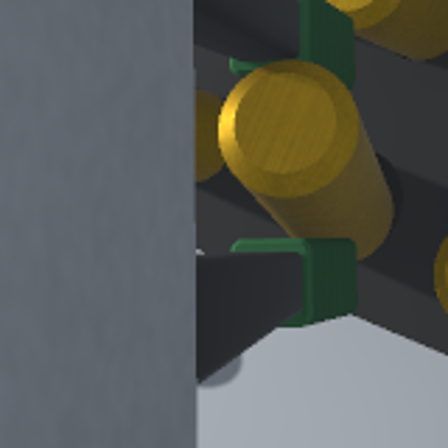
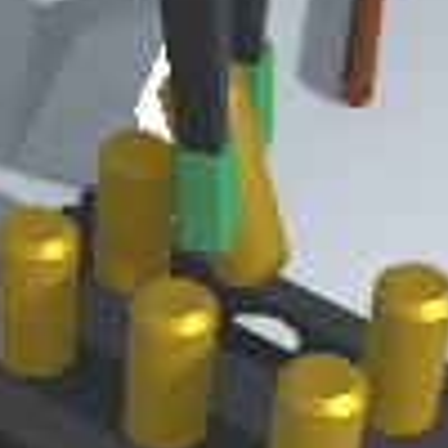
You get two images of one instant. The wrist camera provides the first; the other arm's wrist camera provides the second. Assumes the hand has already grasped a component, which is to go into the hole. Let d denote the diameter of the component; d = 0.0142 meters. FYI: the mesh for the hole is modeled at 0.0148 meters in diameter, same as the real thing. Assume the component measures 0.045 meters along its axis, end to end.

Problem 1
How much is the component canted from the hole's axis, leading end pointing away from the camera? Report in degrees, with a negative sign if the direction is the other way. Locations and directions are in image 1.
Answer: 13

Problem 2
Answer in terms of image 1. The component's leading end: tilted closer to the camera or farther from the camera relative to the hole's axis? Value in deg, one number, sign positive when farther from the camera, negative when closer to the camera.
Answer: 13

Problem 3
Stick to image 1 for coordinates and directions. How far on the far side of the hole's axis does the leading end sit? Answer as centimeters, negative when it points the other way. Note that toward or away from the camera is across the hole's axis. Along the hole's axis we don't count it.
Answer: -0.34

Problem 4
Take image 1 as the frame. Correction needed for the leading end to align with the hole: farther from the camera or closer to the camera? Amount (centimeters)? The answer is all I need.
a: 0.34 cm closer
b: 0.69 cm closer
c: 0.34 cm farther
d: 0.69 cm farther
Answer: c

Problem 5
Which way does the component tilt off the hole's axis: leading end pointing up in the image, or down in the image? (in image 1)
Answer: Down

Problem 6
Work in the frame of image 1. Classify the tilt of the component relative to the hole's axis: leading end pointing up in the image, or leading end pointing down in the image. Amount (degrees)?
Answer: Down, 12 degrees

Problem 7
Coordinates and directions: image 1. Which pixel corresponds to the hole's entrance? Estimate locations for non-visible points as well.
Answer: [354, 197]

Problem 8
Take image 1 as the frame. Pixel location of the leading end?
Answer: [341, 214]

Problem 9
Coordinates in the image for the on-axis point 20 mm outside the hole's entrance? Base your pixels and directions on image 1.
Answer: [300, 194]

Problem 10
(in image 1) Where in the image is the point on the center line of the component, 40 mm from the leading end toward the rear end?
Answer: [293, 136]

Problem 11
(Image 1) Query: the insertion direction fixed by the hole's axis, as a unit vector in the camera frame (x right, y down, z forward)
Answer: [0.39, 0.02, 0.92]

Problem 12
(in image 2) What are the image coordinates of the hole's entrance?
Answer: [258, 334]

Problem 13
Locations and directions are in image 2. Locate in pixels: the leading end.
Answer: [251, 264]

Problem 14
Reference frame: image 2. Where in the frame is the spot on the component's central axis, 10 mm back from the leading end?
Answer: [240, 226]

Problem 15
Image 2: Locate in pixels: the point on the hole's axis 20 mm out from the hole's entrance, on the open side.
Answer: [269, 249]

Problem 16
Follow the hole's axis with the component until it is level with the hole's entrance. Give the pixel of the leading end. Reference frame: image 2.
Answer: [244, 321]

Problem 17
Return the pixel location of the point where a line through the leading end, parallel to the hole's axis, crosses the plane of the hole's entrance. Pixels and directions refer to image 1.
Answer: [375, 215]
